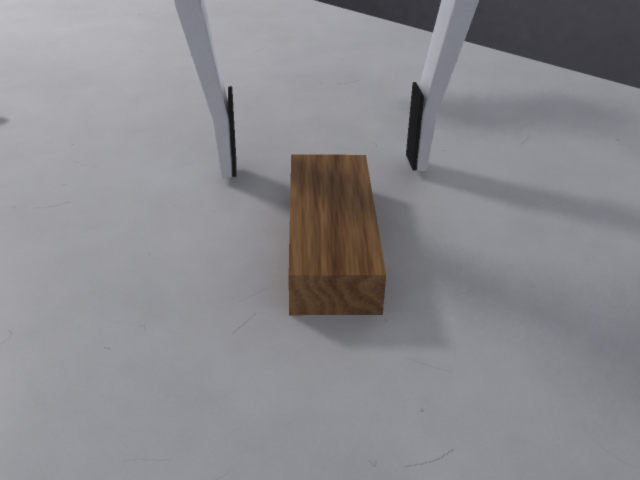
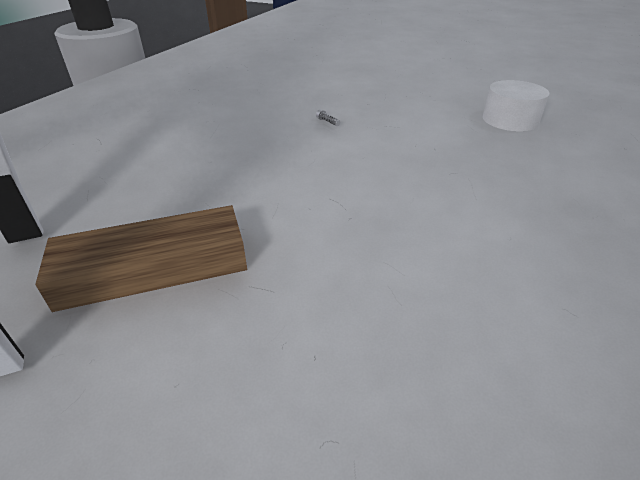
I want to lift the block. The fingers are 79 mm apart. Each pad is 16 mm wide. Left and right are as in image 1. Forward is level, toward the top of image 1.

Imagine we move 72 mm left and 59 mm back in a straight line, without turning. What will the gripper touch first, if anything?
The block
